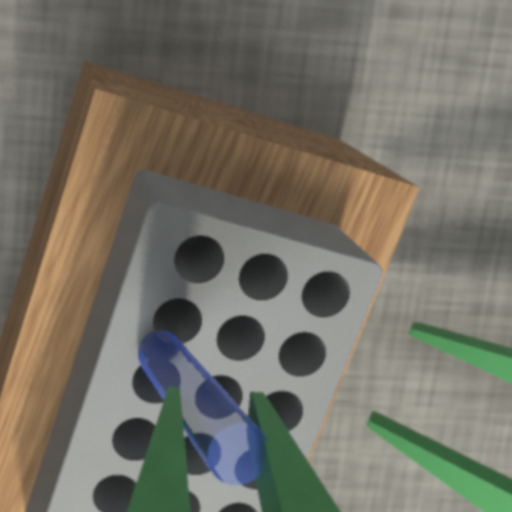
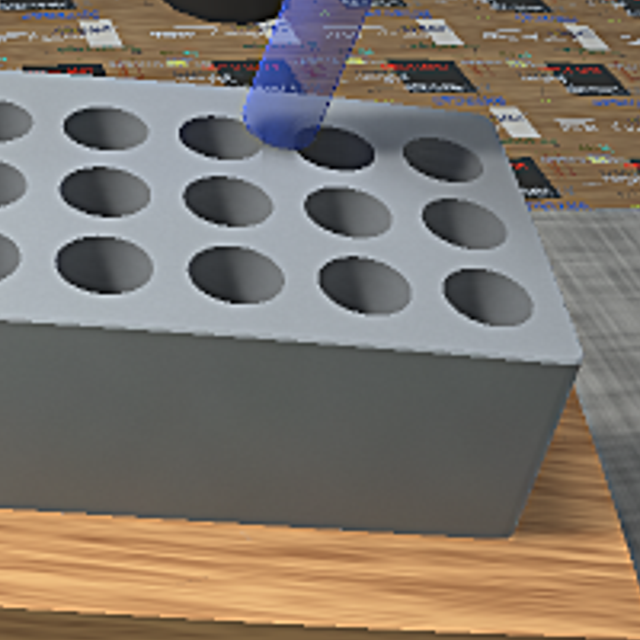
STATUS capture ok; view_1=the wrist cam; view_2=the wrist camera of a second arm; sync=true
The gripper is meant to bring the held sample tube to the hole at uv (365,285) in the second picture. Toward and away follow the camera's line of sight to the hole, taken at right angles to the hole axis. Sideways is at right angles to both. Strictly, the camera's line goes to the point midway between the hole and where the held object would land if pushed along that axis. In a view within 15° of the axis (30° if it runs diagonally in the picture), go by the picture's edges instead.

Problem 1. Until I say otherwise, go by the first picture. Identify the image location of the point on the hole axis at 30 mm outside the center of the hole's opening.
[337, 407]
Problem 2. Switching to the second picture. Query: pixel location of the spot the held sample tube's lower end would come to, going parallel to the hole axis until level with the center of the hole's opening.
[275, 135]
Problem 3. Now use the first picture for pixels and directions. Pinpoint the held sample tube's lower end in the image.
[159, 351]
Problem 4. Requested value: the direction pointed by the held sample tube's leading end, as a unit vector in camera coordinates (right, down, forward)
[-0.18, -0.10, 0.98]
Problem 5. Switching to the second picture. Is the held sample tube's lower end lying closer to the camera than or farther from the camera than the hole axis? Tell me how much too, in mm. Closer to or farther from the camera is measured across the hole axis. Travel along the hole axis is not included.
36 mm farther
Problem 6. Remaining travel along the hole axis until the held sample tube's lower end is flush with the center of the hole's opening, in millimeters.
1 mm
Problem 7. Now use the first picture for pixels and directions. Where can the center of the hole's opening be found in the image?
[302, 354]
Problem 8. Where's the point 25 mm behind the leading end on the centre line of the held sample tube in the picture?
[181, 380]
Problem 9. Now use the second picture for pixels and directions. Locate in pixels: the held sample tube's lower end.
[276, 129]
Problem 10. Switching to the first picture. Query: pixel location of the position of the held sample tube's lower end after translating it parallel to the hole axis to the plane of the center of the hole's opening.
[158, 349]
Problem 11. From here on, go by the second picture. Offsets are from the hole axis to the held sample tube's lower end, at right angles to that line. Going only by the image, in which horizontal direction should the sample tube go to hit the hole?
Rightward
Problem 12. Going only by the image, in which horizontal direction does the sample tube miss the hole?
Leftward
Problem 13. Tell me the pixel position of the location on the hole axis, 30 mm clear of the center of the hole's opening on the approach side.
[408, 102]
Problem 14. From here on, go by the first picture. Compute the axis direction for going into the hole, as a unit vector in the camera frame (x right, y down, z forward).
[-0.09, -0.25, 0.96]
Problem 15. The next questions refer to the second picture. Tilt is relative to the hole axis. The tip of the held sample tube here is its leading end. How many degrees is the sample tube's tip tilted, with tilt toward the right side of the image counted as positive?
-10°
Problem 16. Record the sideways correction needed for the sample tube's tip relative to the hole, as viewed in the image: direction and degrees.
Right, 10°
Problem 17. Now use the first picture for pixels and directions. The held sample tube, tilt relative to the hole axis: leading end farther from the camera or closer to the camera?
farther
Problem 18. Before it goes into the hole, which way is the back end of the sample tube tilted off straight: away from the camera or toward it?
The back end is tilted 6° toward the camera.
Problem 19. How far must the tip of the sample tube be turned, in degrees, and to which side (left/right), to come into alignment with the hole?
9 degrees, right
